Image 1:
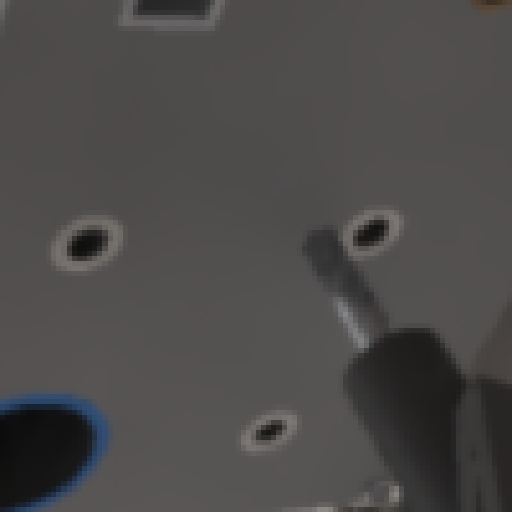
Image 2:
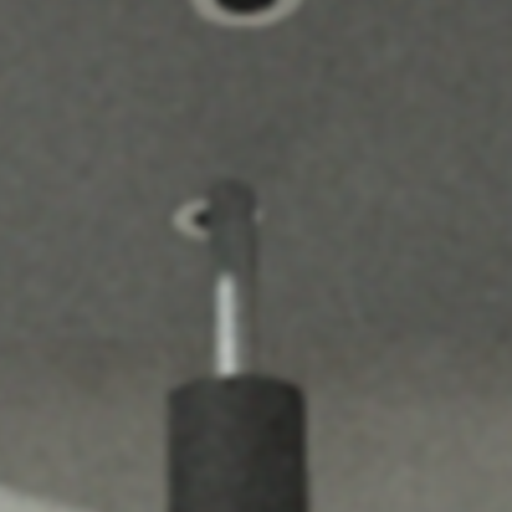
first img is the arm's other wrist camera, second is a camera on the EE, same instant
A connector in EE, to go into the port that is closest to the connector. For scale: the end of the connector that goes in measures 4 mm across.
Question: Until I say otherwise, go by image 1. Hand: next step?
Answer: Shift the connector 5.1 mm to the right and 5.6 mm further from the camera. Then push it straight in.
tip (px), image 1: (318, 238)
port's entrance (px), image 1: (371, 233)
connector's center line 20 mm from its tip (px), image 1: (401, 380)
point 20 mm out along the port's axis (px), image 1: (455, 370)
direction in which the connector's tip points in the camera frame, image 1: [-0.42, -0.77, 0.49]
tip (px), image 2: (231, 188)
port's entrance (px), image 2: (218, 218)
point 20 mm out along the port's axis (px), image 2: (222, 443)
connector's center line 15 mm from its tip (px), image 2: (235, 363)
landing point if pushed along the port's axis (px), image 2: (231, 176)
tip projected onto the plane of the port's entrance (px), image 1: (313, 230)
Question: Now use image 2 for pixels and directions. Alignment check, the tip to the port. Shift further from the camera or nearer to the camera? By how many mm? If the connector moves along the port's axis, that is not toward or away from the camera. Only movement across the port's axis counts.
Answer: 7.5 mm further
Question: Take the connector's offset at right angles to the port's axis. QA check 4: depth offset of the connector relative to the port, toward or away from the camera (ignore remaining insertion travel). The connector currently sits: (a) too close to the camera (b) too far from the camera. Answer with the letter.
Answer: a
